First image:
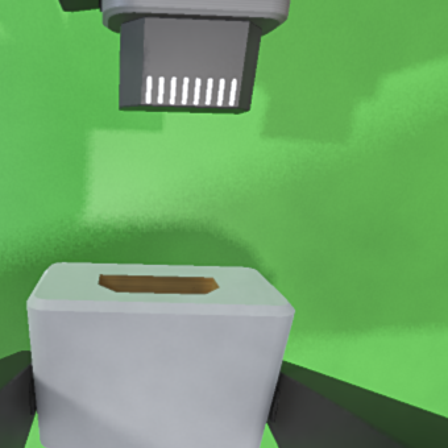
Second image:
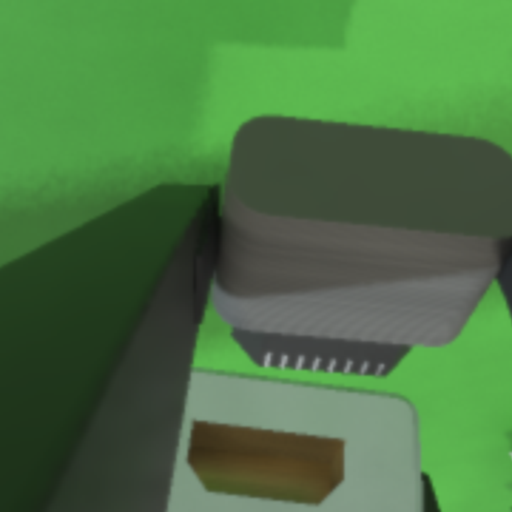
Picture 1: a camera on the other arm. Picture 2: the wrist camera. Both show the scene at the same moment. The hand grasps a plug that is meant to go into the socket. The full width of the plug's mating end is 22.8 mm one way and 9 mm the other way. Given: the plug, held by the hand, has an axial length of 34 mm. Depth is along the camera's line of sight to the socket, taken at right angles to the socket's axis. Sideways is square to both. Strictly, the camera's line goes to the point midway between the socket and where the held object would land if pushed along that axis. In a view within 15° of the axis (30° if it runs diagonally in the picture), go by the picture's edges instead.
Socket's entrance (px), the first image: (158, 284)
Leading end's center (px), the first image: (184, 110)
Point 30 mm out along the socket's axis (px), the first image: (171, 108)
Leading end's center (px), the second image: (320, 338)
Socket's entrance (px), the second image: (266, 463)
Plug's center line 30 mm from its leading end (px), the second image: (370, 199)
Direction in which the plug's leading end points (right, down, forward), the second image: [-0.13, 0.69, 0.71]
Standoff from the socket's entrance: 30 mm
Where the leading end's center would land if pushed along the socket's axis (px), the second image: (288, 421)
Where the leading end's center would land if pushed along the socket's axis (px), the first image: (169, 273)
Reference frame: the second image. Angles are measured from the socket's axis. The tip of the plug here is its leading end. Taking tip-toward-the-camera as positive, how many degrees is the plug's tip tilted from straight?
2 degrees
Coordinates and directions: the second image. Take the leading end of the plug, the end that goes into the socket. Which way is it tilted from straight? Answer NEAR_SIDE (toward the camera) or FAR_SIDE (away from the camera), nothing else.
NEAR_SIDE
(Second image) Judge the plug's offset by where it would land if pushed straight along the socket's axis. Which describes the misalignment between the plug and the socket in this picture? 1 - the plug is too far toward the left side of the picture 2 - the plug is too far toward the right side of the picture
2
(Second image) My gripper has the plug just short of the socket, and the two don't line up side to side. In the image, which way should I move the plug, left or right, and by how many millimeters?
Left, 1 mm
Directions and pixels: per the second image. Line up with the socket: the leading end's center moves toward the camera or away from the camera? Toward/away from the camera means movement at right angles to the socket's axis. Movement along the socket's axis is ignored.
Toward
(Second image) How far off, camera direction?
7 mm too far from the camera.
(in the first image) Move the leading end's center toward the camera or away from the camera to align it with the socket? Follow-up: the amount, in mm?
Toward, 7 mm
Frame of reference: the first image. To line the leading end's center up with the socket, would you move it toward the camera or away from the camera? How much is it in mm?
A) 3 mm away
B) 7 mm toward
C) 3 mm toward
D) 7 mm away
B
